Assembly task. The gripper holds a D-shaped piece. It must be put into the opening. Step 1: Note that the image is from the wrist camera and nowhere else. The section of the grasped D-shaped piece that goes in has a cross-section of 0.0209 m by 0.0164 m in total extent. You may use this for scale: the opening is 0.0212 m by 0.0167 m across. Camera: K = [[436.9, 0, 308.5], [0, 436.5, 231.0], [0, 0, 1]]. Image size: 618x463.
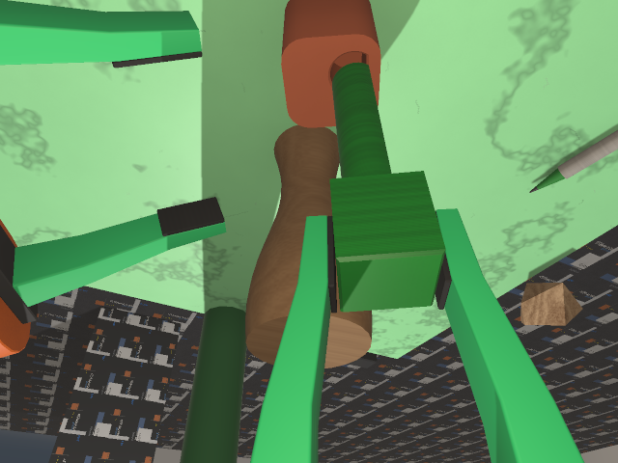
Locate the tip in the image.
[355, 84]

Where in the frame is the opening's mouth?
[353, 74]

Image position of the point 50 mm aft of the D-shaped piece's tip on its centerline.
[367, 158]

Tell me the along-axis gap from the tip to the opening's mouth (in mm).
10 mm

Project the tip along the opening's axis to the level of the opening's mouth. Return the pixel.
[353, 72]

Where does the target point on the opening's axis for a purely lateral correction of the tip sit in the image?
[354, 86]

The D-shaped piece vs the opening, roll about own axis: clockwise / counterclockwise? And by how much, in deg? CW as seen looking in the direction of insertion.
counterclockwise, 1 deg

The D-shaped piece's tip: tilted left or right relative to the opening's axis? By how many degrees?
left, 1 deg
